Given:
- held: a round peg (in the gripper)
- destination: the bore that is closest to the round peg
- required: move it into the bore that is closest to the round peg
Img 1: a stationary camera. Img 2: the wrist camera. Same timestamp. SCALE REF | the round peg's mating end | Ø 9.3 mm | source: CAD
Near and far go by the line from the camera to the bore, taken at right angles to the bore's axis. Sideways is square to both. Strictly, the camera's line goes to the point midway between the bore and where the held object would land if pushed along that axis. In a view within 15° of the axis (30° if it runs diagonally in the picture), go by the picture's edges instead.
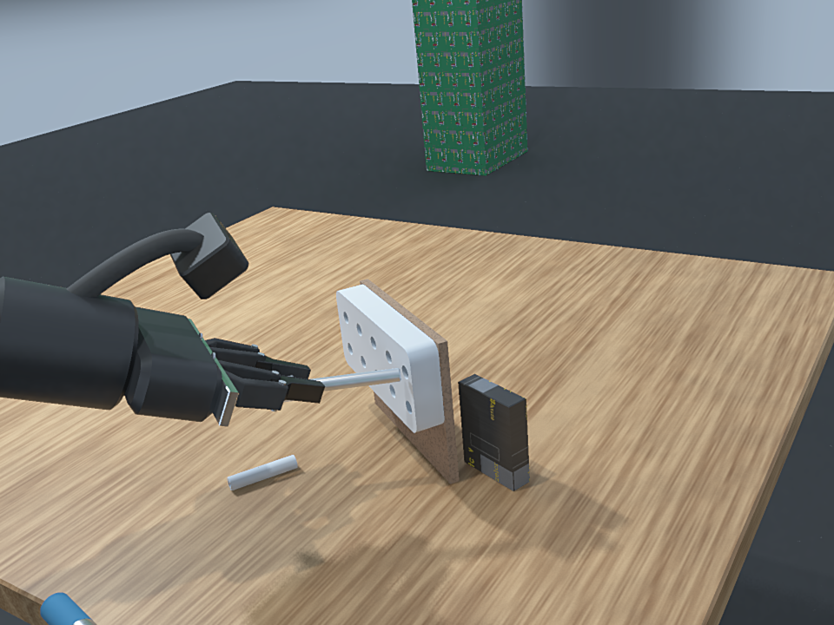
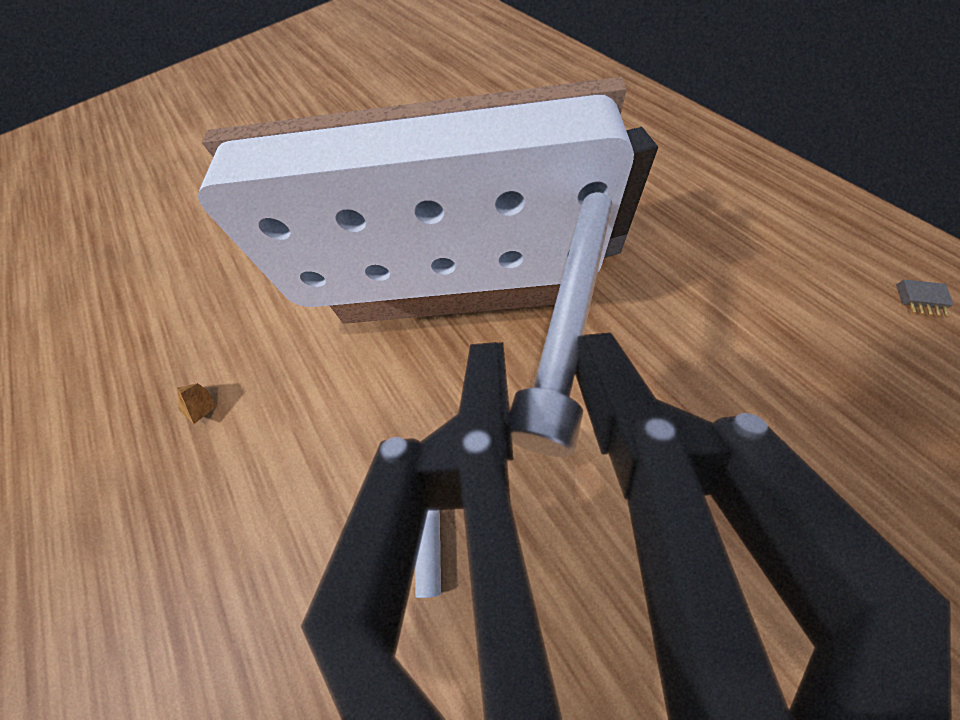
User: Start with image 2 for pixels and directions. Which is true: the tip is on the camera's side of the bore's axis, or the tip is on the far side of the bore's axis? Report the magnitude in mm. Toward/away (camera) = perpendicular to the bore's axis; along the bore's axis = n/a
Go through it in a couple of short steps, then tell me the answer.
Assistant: Image 2: tip at x=597, y=202, bore at x=592, y=194
Image 1: tip at x=400, y=374, bore at x=405, y=372
Let g be the gap along the axis, d the offset away from image 2's camera, and s the offset to the right in image 2
s ≈ 0.8 mm
In image 2 it looks 2.9 mm out along the axis: 0.68 g + 0.73 d = 2.9
In image 1 it looks 0.6 mm across the axis (down is positive): 0.99 d + 0.14 s = 0.6
Solving: g = 3.7 mm, d = 0.5 mm
Final answer: far side, 0.5 mm
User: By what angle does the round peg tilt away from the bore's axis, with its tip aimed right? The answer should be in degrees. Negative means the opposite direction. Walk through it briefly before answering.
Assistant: Tip at x=597, y=202
50 mm back along its center line: x=566, y=331
If it were straight, that would be at x=633, y=335
The difference has a component of 63.1 px left
At about 3.94 px/mm, that's 63.1 / 3.94 = 16.0 mm
Its tail end leans asin(16.0 / 50) = 19° that way, so its tip points right
Final answer: 19
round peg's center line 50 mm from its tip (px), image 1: x=326, y=384
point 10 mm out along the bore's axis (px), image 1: x=391, y=376
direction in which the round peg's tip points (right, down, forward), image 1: [0.99, -0.12, 0.06]
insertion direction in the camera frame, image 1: [0.89, -0.25, 0.37]
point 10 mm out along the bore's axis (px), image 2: x=598, y=216
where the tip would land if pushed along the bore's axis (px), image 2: x=595, y=194
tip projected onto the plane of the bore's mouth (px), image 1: x=405, y=373
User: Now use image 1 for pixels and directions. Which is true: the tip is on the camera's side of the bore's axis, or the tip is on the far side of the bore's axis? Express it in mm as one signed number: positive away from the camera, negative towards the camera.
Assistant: -0.7
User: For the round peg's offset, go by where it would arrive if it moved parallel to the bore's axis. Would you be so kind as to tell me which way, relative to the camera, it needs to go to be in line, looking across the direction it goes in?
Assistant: Away from the camera
